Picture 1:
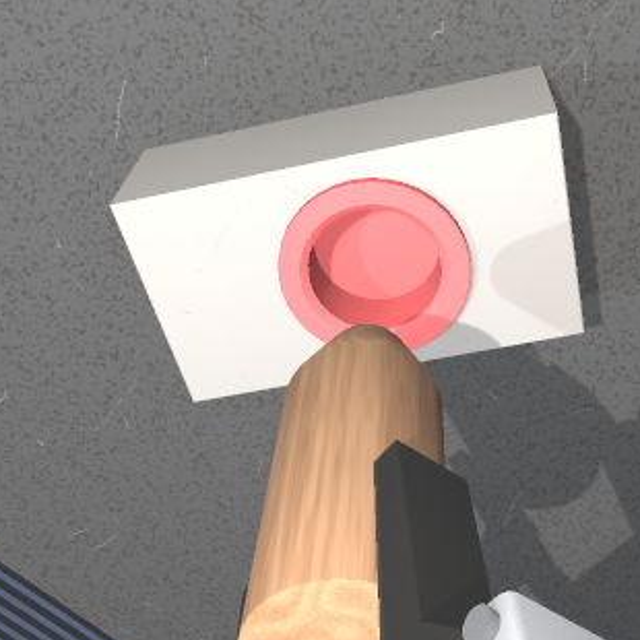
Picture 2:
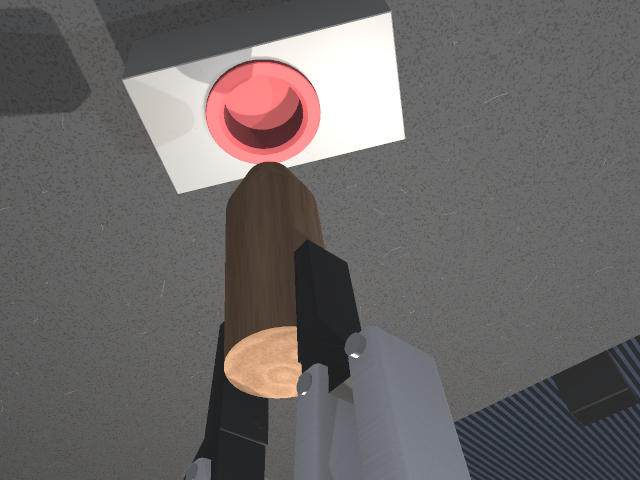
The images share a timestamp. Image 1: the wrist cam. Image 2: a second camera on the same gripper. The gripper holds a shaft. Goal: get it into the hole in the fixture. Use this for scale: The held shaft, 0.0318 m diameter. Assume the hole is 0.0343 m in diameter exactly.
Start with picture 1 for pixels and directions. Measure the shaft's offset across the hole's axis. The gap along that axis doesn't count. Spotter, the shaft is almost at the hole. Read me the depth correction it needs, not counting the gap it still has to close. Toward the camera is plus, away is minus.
-2.2 mm
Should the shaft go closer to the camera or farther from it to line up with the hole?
Farther
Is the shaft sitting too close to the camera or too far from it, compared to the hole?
Too close
